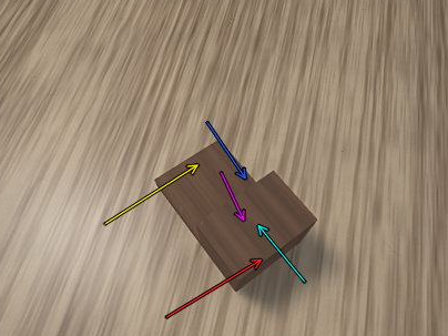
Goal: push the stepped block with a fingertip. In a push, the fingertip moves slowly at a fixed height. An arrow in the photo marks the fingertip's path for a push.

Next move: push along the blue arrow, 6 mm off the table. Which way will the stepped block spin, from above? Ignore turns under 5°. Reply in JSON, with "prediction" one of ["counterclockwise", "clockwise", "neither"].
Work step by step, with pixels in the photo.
The push goes from (207, 122) to (245, 178).
In the photo, it goes mostly down.
The center of mass is at (242, 221). Projected to the push's height, it's at (241, 227).
The push's line passes right of the center of mass.
Pushing down, right of the center of mass, turns it clockwise.
Answer: {"prediction": "clockwise"}
